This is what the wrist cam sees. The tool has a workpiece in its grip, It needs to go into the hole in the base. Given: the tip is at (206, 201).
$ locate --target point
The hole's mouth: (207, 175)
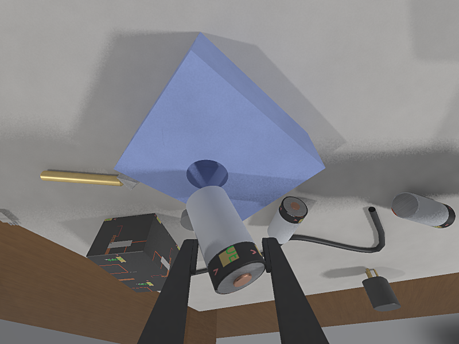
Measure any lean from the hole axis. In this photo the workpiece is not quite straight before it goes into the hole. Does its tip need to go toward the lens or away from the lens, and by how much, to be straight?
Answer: Toward the lens, 5°
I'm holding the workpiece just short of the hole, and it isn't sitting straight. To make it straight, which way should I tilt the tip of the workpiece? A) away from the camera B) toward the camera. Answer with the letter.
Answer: B
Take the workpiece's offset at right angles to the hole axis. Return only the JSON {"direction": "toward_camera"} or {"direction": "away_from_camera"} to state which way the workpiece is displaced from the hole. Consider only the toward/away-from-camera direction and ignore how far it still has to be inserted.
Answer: {"direction": "away_from_camera"}
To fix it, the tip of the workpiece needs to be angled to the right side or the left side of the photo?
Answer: It needs to be angled to the right side.
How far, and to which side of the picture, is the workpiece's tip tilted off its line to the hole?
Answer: 22° to the left
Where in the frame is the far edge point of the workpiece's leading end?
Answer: (205, 215)
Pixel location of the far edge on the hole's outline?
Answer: (206, 189)
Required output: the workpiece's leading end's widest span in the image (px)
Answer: 43 px
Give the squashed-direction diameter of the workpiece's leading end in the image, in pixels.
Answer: 27 px
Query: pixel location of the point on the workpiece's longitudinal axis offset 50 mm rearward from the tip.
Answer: (241, 278)
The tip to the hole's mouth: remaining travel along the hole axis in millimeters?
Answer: 15.9 mm
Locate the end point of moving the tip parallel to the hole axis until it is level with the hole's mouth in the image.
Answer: (208, 182)
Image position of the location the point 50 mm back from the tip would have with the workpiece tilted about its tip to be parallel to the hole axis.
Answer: (198, 289)
